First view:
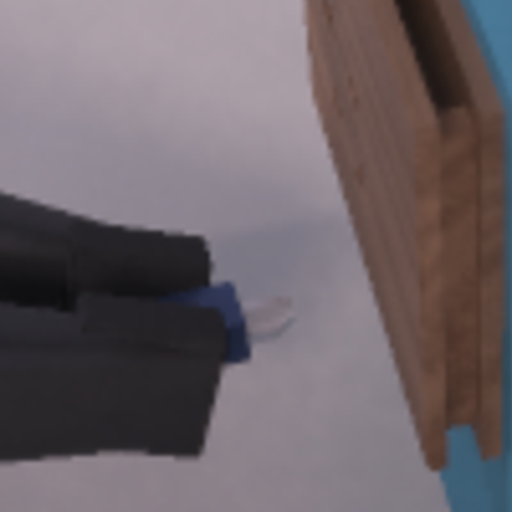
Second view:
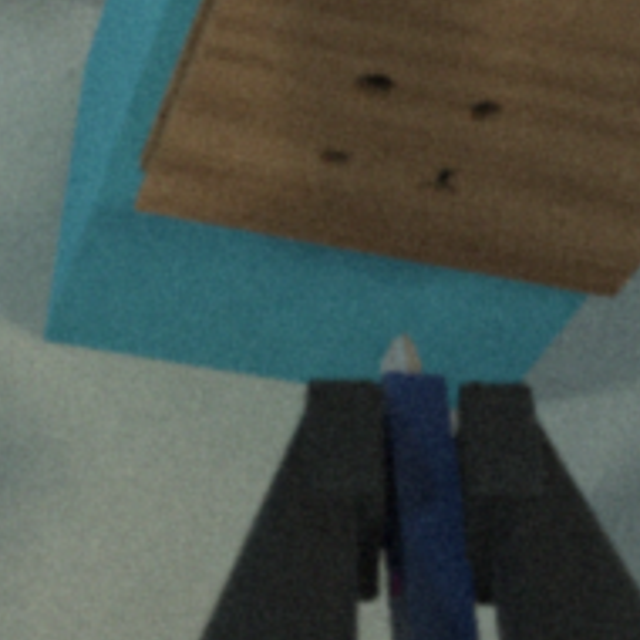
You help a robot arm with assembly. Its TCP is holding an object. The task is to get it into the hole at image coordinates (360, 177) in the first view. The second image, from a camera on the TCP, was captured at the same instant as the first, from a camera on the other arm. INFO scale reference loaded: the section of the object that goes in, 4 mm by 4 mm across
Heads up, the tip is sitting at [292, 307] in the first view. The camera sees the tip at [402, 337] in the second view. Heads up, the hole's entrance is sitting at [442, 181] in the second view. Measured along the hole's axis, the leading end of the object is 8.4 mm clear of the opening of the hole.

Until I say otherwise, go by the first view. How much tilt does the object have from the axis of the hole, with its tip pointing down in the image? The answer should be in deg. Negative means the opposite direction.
-2.2
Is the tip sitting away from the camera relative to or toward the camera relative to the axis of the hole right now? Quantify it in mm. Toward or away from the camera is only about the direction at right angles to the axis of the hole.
away, 11.3 mm
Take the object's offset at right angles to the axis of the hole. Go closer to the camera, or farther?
Closer.
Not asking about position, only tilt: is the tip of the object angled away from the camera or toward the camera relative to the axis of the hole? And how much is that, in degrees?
away, 2.0°
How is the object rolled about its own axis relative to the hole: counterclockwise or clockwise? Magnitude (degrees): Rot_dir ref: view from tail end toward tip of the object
Hard to tell from this view: somewhere between 8.0° clockwise and 21.0° counterclockwise. I'd look again from closer, or from another side.
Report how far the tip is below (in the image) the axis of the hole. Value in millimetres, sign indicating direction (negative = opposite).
11.8
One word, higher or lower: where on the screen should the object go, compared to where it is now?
higher
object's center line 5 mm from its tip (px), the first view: [246, 318]
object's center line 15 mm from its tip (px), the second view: [417, 477]
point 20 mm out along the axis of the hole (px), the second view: [457, 359]
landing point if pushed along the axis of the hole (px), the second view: [398, 269]
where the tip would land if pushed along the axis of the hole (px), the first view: [370, 291]
